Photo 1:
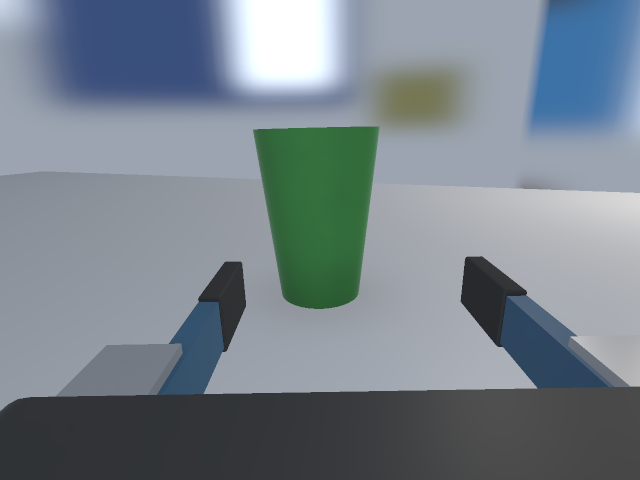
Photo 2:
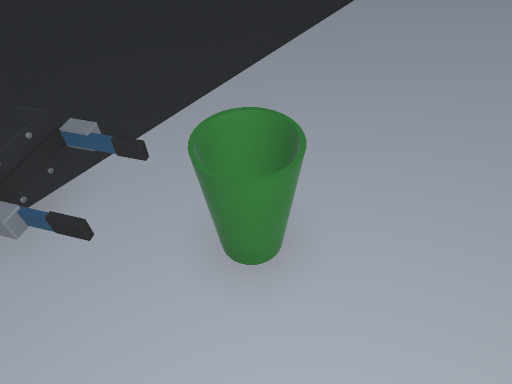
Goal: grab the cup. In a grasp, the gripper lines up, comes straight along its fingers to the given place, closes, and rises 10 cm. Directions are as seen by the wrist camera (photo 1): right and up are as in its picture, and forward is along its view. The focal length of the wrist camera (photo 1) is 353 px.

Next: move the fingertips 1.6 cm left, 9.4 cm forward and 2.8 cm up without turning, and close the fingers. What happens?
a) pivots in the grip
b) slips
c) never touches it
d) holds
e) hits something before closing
d
